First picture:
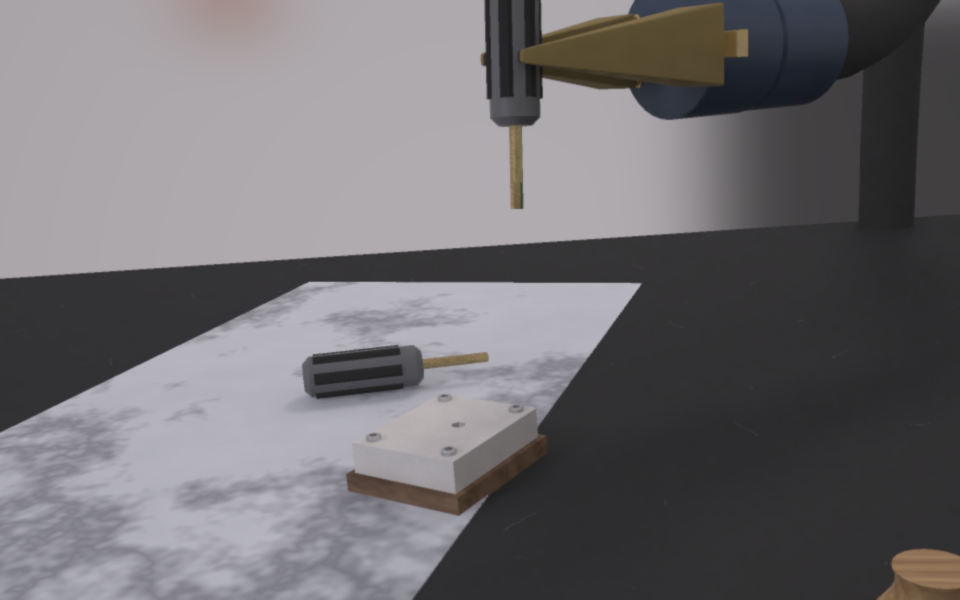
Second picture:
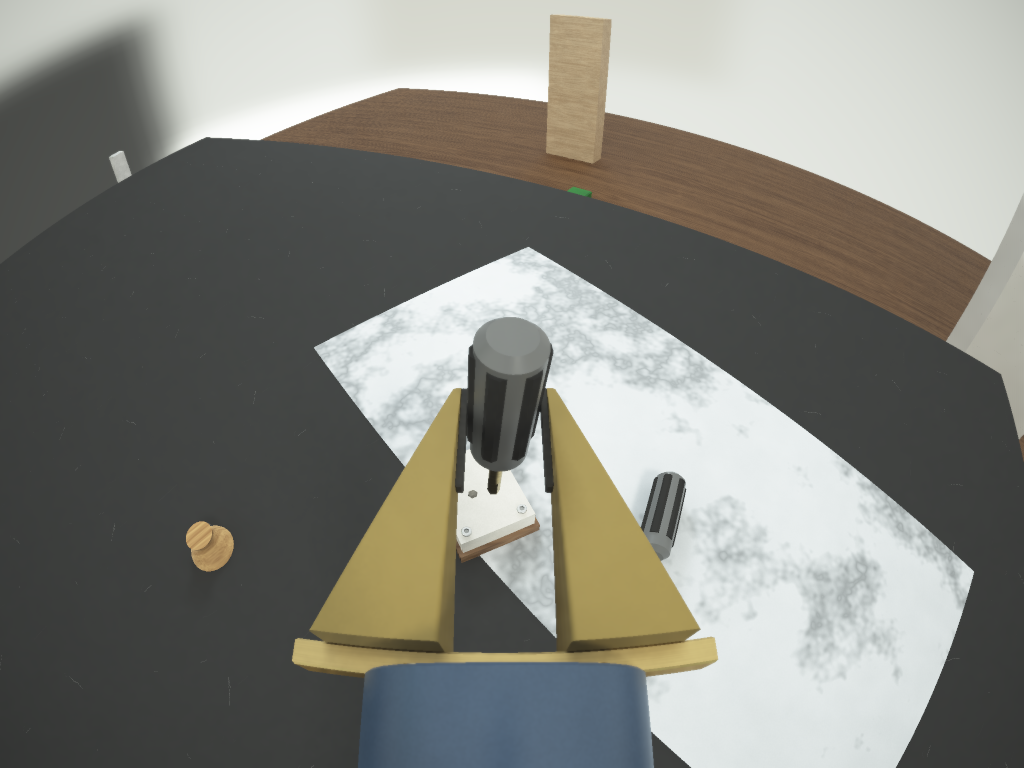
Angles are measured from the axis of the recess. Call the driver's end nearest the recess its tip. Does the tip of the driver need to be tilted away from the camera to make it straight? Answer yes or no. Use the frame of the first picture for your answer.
yes
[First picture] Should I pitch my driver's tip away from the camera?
Yes.
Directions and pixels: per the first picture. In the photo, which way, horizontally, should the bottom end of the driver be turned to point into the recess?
Right
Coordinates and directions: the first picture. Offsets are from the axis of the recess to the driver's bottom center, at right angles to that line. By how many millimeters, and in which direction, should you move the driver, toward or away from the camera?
33.4 mm toward the camera
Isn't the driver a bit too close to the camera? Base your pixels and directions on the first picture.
No
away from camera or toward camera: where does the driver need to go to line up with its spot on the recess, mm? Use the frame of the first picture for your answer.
toward camera, 33.4 mm
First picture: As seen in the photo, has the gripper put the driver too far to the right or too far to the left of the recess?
It has put it too far to the right.
